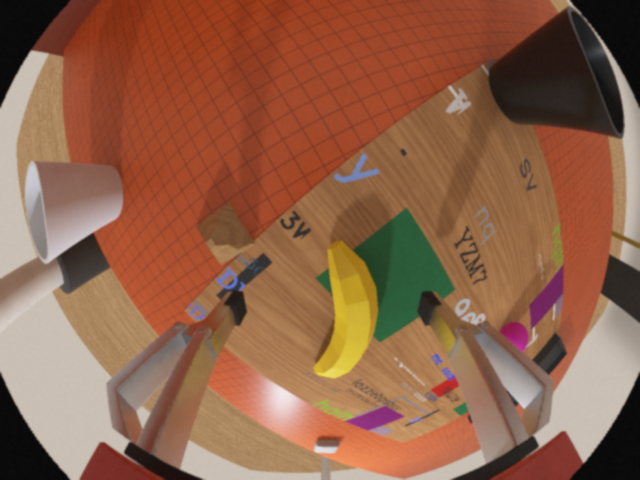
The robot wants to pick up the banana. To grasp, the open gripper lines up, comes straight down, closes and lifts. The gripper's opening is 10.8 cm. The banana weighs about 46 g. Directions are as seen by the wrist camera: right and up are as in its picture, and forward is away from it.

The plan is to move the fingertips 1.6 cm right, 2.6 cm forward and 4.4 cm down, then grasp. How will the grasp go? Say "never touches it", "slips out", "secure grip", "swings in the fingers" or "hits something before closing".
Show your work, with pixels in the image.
Open fingertips: [281, 346] and [417, 342]
Their height above the table: 0.9 cm
Way in: clear.
The fingers overlap it by 1.6 cm from their tips.
Width at the pads: 3.1 cm
Once gripped, the pads press on it head-on.
Weight: about 46 g
Center of mass: [347, 329], 2.2 cm horizontally from the middle of where it's gripped
The pads can hold that.
Answer: secure grip
